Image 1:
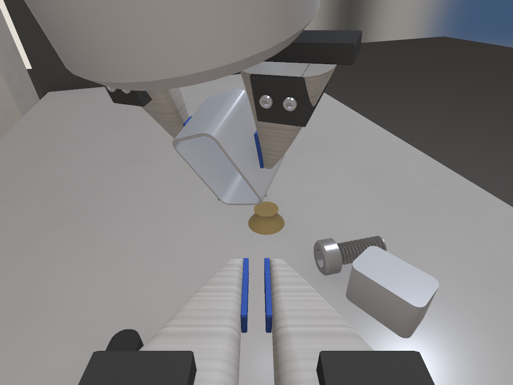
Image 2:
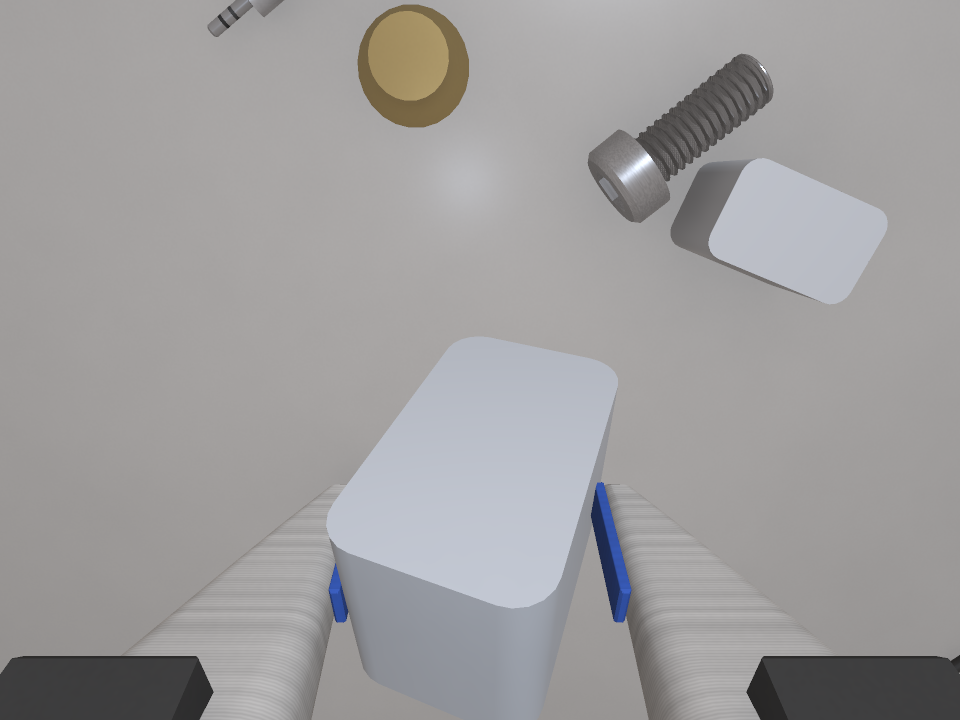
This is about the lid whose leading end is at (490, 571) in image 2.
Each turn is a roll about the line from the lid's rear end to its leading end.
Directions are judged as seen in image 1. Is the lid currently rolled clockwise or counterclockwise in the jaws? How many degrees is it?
counterclockwise, 21 degrees

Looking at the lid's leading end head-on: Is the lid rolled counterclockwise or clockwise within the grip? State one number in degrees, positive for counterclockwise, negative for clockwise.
21

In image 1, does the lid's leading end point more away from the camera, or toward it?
toward

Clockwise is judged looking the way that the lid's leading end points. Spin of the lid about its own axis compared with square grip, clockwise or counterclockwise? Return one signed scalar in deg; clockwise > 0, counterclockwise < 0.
21

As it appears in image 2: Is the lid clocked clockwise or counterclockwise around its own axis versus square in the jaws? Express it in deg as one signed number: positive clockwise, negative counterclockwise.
21
